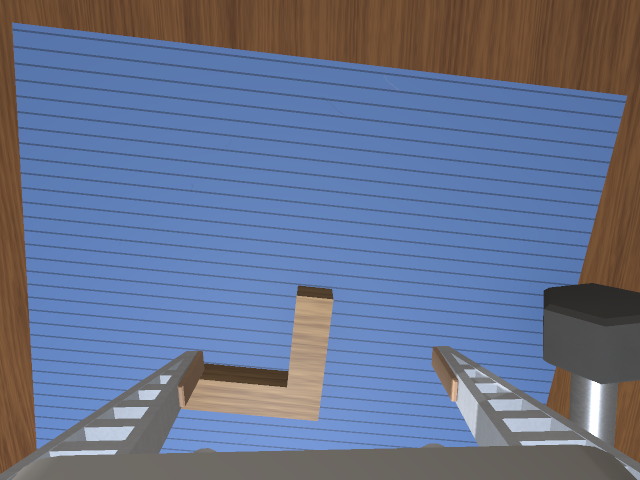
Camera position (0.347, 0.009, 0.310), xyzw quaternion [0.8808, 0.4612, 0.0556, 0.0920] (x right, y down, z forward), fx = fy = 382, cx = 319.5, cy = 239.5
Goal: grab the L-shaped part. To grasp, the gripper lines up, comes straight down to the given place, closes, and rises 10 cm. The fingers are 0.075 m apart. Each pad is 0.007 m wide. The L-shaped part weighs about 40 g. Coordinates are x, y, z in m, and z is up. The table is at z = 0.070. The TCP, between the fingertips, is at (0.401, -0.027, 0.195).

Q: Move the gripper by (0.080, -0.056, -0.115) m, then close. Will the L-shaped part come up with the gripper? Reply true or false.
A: false

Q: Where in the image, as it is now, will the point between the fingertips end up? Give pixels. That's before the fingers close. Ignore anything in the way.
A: (315, 402)

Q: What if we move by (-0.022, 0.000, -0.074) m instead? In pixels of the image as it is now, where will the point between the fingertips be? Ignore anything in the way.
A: (291, 249)

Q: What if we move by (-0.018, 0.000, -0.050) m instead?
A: (293, 269)

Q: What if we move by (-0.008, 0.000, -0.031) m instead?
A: (306, 303)
